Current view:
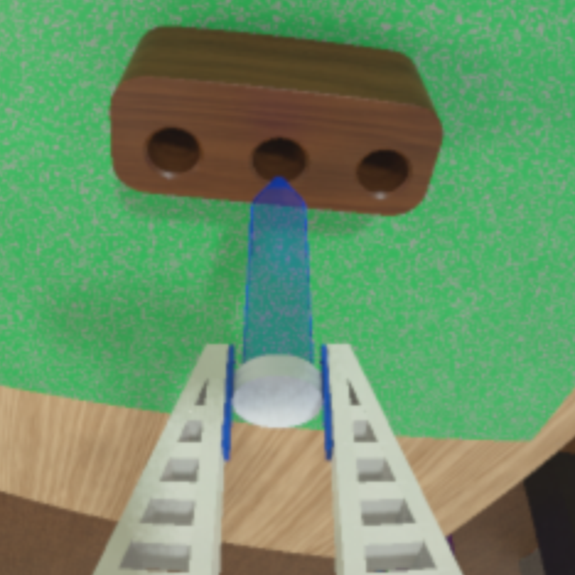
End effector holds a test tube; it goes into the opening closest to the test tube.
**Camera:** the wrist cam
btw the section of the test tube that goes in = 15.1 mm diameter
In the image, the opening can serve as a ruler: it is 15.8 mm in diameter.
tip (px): x=278, y=182
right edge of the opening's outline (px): x=306, y=163
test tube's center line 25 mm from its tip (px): x=278, y=236
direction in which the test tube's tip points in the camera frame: [0.00, -0.63, 0.78]
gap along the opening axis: 3.9 mm
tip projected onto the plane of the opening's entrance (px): x=278, y=174
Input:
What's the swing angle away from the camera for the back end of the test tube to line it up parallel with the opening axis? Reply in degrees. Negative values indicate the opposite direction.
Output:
0.2
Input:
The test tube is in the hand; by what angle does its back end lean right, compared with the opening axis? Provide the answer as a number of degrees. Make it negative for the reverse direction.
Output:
-0.2
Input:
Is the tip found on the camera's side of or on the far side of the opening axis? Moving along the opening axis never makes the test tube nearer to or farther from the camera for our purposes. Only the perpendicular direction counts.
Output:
far side
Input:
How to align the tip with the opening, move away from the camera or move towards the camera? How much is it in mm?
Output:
4.1 mm towards
